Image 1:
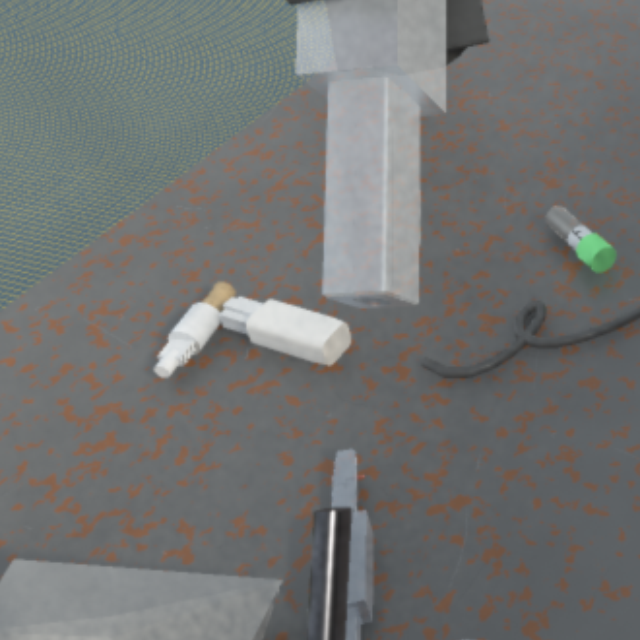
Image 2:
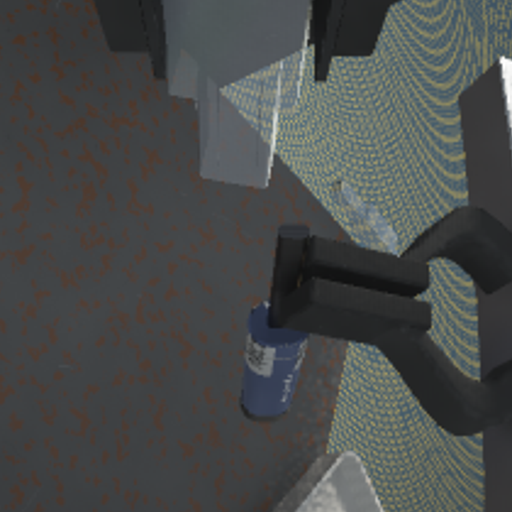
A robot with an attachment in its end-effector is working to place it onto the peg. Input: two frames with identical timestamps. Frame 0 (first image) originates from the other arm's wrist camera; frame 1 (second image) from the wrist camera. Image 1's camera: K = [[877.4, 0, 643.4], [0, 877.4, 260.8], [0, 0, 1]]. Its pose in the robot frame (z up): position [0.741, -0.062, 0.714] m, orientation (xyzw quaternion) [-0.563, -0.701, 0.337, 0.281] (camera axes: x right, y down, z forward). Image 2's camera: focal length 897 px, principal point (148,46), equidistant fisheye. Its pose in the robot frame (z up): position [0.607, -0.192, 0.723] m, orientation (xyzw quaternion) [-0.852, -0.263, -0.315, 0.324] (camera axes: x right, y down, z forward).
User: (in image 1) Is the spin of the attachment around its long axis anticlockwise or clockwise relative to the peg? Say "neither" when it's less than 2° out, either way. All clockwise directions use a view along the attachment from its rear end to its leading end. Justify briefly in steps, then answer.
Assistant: Across its leading end, its midline runs from (341,303) to (403,299)
Matched to the peg, that would run from (339,302) to (405,300)
So it's rolled about 9° clockwise
Answer: Clockwise

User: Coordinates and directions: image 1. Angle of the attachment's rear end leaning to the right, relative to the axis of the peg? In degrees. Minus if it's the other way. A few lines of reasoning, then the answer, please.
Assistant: Leading end at (372,301)
30 mm back along its center line: (376,52)
If it were straight, that would be at (384,52)
The difference has a component of 7.8 px to the left
At about 8.8 px/mm, that's 7.8 / 8.8 = 0.9 mm
Its rear end leans asin(0.9 / 30) = 2° that way, so its leading end points to the right
Answer: -2

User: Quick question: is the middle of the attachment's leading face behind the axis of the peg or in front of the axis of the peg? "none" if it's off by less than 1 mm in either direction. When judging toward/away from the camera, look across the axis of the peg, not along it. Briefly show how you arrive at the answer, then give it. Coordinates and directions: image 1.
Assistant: Image 1: leading end at (372,301), peg at (333,509)
Image 2: leading end at (237,162), peg at (294,230)
Let g be the gap along the axis, d the offset away from image 1's camera, and s the offset to the right in image 1
s ≈ 2.9 mm
In image 1 it looks 22.4 mm out along the axis: 1.0 g + 0.07 d = 22.4
In image 2 it looks -9.7 mm across the axis (right is positive): -0.91 d - 0.41 s = -9.7
Solving: g = 21.7 mm, d = 9.4 mm
Answer: Behind
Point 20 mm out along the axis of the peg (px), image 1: (344,304)
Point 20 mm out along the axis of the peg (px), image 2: (303,170)
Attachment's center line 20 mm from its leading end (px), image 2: (239,86)
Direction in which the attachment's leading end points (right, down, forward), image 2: [0.07, 0.59, 0.80]
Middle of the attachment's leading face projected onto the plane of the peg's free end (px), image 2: (235,229)
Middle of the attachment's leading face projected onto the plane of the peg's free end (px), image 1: (363,502)
